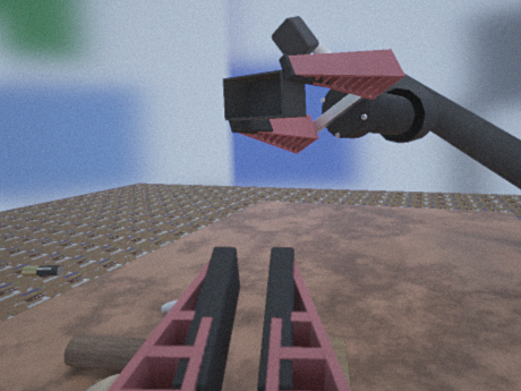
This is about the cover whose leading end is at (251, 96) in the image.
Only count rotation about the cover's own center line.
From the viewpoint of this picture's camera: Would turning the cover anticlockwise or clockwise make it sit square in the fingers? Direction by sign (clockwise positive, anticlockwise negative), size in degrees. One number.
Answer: -29
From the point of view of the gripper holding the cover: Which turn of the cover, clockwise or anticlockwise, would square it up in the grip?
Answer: clockwise
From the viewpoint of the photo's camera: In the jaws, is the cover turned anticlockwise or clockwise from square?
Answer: clockwise
